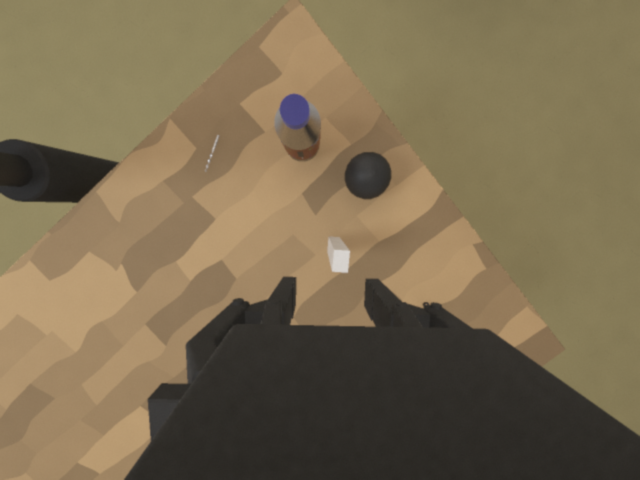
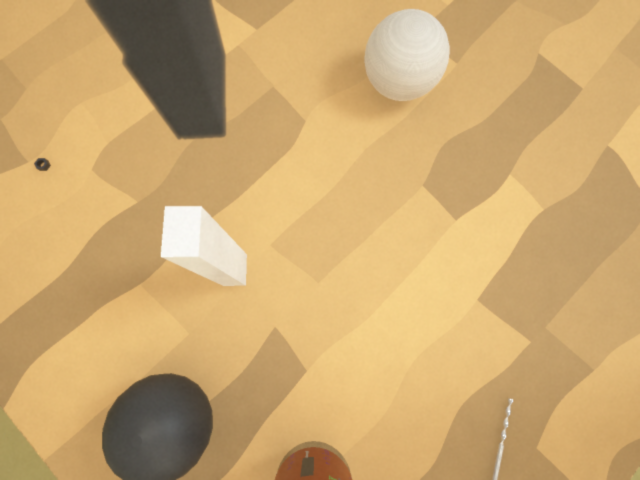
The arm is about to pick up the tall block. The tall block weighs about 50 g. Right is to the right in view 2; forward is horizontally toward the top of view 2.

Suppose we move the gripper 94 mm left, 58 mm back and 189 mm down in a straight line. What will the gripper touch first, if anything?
Nothing
